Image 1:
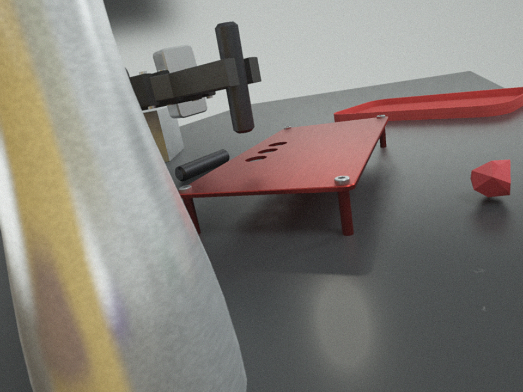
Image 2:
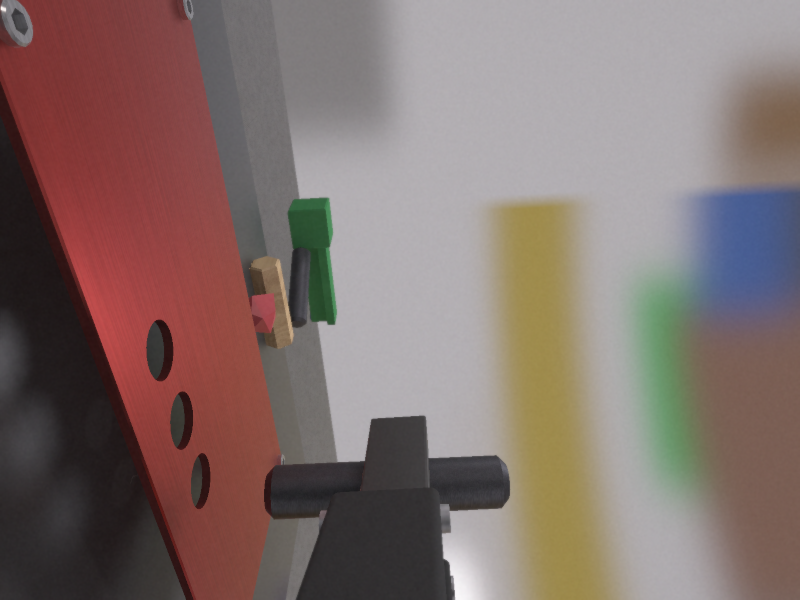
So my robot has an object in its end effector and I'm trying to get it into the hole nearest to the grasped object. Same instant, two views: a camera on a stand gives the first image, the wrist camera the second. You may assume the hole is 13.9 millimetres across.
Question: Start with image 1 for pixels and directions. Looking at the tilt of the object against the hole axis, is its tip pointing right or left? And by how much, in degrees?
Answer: Left, 0.8 degrees
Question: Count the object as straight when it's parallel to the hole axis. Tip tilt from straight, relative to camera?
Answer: 3.4° away from the camera.
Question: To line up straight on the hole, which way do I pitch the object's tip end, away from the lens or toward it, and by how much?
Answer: Toward the lens, 3.4°
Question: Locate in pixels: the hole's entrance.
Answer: (256,158)
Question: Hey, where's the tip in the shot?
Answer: (244,131)
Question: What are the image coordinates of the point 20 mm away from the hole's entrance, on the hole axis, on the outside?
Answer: (250,126)
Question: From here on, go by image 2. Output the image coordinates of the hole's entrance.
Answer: (201,480)
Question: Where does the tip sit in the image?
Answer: (267,492)
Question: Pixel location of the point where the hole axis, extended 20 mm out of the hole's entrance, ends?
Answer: (277,476)
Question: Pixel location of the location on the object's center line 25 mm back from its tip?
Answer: (365,487)
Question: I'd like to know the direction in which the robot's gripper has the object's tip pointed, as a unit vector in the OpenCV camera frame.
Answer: [-1.00, 0.03, -0.05]
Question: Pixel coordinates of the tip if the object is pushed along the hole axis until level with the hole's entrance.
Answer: (198,495)
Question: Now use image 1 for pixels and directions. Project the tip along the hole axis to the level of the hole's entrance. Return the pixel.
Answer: (249,159)
